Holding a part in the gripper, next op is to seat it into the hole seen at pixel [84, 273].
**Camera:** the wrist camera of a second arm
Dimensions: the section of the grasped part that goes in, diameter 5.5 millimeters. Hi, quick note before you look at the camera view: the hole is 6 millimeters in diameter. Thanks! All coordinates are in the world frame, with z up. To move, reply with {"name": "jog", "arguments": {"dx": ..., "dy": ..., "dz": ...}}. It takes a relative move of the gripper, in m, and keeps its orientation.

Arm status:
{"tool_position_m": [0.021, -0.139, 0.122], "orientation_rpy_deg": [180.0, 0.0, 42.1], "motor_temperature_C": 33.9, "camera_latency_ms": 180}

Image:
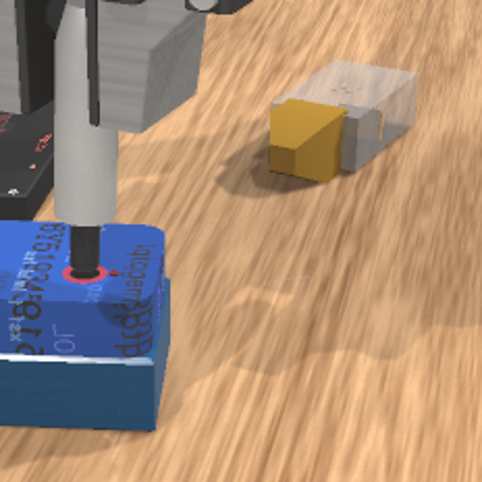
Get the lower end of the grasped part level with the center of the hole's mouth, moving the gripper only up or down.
{"name": "jog", "arguments": {"dx": 0.000, "dy": 0.000, "dz": -0.012}}

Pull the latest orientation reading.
[180.0, 0.0, 42.1]

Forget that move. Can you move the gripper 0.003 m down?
{"name": "jog", "arguments": {"dx": 0.000, "dy": 0.000, "dz": -0.003}}
